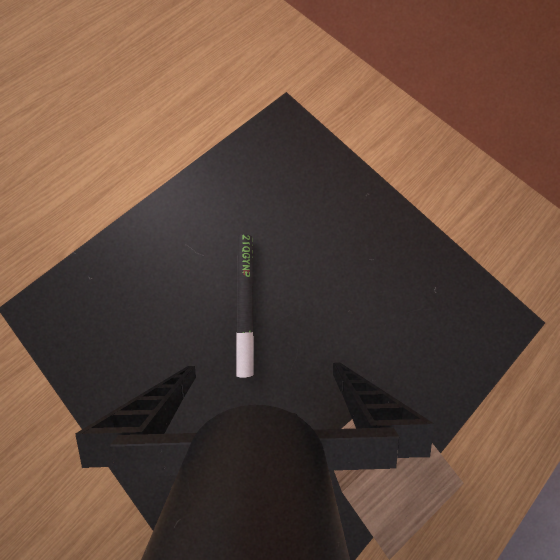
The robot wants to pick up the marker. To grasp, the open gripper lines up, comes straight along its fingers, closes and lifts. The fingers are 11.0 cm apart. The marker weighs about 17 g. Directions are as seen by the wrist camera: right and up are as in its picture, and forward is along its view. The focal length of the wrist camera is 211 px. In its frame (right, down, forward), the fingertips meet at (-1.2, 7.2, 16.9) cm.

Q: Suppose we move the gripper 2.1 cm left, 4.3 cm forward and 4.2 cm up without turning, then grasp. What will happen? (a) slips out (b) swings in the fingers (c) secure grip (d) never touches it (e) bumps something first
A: c

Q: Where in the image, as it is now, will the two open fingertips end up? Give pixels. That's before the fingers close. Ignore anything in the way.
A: (191, 311) and (301, 309)

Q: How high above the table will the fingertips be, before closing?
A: 0.9 cm

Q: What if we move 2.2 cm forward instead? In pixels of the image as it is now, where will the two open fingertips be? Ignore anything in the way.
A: (205, 361) and (326, 358)

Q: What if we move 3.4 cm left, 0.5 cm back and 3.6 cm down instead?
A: (149, 421) and (291, 417)

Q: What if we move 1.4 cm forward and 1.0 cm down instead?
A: (202, 376) and (328, 373)

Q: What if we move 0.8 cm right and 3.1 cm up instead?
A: (206, 332) and (343, 330)

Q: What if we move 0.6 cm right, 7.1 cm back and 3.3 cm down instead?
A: (146, 508) and (382, 500)

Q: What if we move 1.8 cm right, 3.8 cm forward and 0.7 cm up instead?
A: (229, 347) and (341, 345)
